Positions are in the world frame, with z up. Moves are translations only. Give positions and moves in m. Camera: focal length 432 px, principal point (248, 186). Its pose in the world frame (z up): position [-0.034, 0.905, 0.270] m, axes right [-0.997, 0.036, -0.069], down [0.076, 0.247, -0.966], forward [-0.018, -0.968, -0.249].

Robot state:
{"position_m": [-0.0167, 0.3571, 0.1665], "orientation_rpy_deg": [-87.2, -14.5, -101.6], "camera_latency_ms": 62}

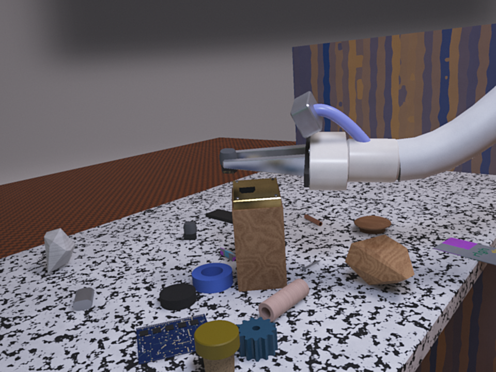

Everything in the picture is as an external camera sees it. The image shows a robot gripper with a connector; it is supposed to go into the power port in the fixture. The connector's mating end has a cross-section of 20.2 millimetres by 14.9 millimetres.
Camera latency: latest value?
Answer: 62 ms
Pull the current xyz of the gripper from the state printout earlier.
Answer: [-0.0167, 0.3571, 0.1665]
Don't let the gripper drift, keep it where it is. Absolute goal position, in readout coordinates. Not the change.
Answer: [-0.0167, 0.3571, 0.1665]
